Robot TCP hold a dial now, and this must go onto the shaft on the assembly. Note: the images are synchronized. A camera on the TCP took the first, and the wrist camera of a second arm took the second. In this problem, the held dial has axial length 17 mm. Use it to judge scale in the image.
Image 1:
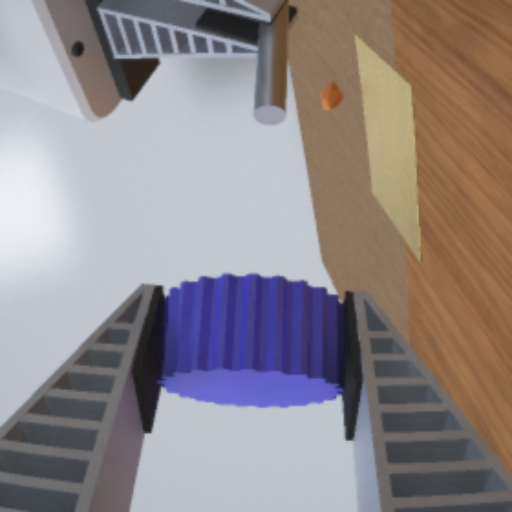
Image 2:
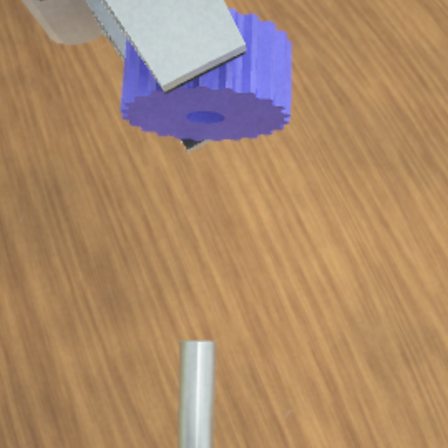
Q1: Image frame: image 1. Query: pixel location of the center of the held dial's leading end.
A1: (254, 306)

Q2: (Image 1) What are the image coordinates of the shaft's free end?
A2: (269, 115)

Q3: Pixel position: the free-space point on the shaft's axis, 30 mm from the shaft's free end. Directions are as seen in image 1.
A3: (264, 233)

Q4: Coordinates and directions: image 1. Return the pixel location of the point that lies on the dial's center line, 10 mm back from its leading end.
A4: (251, 356)

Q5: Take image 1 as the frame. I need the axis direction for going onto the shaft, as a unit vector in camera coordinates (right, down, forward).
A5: [0.03, -0.86, 0.51]

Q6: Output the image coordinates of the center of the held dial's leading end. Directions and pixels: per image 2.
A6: (205, 117)

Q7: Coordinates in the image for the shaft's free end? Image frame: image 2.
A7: (198, 340)

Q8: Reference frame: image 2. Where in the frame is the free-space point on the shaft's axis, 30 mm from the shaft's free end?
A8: (202, 193)

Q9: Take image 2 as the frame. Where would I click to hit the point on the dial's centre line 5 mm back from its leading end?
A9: (206, 95)

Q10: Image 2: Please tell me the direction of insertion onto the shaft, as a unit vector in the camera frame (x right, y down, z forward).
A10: [-0.03, 1.00, 0.09]

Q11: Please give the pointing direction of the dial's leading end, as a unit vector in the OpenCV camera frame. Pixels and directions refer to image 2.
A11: [-0.04, 1.00, 0.09]

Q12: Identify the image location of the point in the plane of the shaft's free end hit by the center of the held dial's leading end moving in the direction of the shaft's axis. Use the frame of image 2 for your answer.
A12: (198, 341)

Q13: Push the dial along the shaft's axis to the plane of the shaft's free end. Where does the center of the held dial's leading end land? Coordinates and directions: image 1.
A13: (263, 115)

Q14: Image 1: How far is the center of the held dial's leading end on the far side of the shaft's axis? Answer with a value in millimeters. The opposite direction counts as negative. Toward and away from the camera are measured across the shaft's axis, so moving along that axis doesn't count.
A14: 0.2

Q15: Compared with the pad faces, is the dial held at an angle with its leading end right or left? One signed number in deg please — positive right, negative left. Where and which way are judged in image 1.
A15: 0

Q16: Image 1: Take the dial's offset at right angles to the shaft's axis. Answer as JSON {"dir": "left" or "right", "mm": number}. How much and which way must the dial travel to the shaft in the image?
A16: {"dir": "right", "mm": 1.3}

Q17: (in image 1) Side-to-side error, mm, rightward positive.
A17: -1.3 mm

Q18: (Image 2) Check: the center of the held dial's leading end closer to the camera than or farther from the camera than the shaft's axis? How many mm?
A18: 1.3 mm closer

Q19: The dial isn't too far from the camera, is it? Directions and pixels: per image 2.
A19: No, it isn't.
